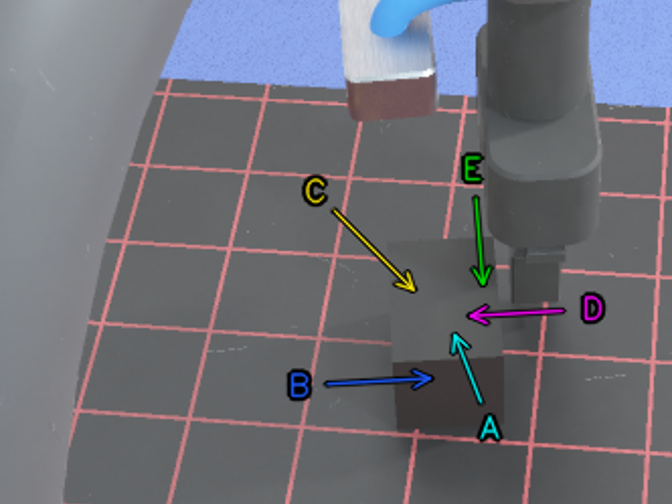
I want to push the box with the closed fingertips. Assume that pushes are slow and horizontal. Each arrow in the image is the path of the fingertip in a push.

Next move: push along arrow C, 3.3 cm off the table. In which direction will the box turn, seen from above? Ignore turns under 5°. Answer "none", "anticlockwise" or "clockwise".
none
